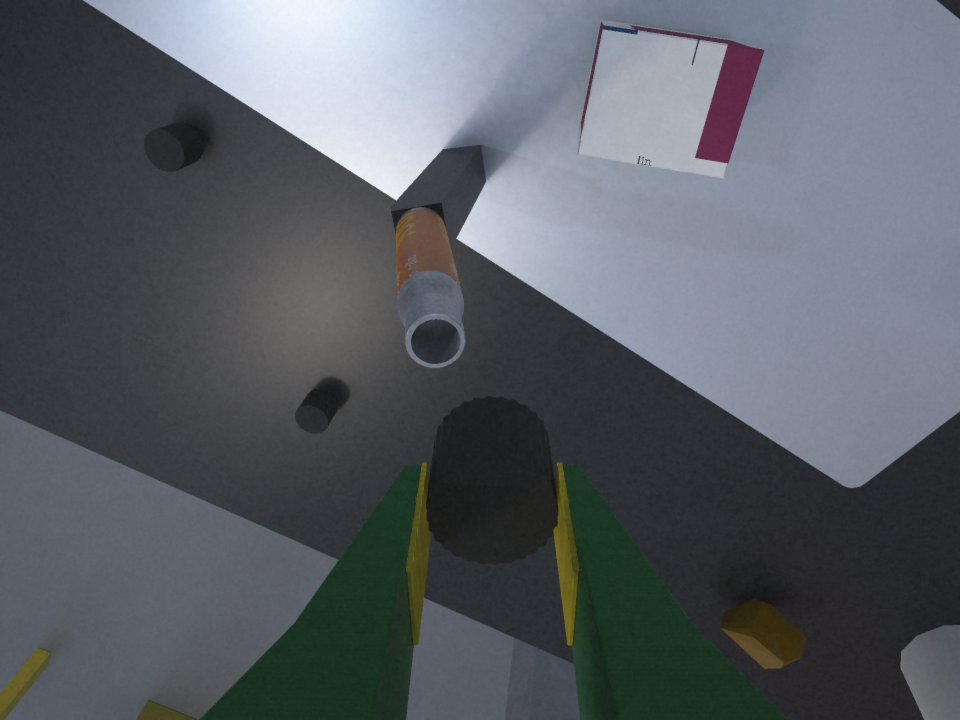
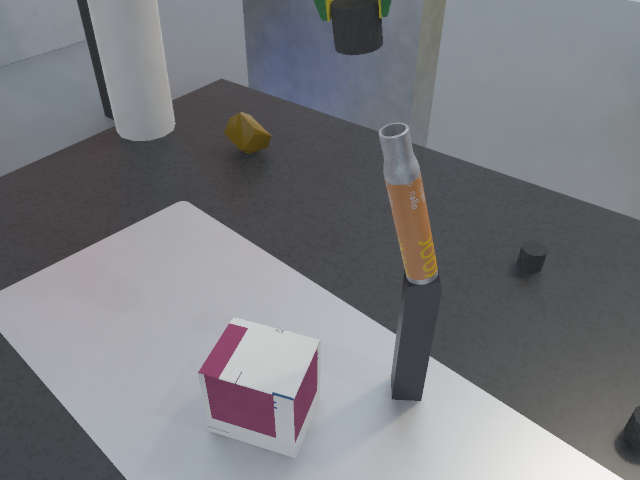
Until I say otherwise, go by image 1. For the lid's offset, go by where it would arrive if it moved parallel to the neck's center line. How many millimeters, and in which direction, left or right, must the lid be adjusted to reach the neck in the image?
8.3 mm, left
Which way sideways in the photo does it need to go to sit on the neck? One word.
left
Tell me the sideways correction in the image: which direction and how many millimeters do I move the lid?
Left, 8.3 mm
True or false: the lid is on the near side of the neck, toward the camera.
False
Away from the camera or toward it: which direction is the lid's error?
Away from the camera.
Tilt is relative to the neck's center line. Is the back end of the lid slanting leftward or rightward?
It slants leftward.
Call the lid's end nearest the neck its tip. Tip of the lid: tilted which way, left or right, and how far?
7.5° to the right
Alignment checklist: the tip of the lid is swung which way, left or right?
right
